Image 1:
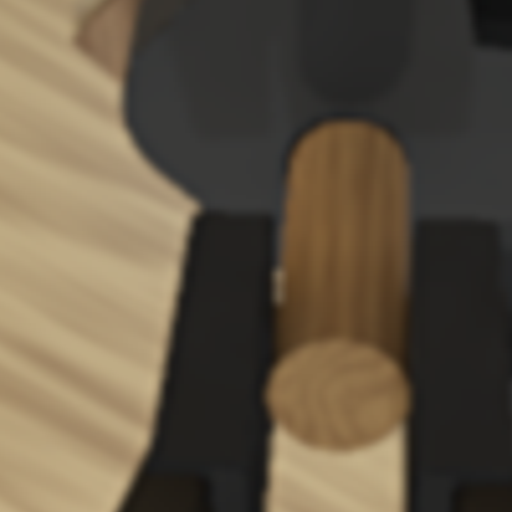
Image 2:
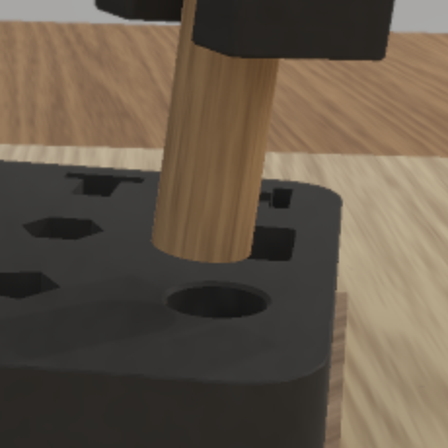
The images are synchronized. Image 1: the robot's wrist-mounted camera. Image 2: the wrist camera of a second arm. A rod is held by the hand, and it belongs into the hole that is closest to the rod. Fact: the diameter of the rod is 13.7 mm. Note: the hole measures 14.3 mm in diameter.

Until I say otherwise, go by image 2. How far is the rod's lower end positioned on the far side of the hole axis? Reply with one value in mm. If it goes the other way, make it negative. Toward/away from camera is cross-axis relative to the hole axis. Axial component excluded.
-2.0
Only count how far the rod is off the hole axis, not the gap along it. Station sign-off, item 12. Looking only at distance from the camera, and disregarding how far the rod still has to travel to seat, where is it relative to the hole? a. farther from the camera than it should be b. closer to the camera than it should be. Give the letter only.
b
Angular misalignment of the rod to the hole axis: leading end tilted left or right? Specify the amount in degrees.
left, 5 degrees
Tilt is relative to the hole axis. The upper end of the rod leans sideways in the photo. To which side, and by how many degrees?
Right, 5°
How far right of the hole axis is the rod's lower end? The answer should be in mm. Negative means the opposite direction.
-2.5
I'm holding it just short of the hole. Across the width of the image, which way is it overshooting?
To the left.
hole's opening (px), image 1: (346, 167)
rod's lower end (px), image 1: (349, 173)
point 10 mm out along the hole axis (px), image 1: (349, 203)
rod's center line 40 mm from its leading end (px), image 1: (339, 368)
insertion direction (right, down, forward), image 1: [-0.03, -0.51, 0.86]
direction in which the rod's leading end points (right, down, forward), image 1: [0.03, -0.57, 0.82]
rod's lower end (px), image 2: (201, 246)
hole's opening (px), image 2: (216, 298)
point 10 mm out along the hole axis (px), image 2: (219, 230)
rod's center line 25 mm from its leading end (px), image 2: (226, 68)
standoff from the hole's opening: 8.3 mm
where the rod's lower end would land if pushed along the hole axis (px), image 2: (198, 302)
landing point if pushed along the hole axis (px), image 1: (346, 144)
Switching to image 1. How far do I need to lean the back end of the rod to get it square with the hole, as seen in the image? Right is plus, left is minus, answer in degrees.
4°
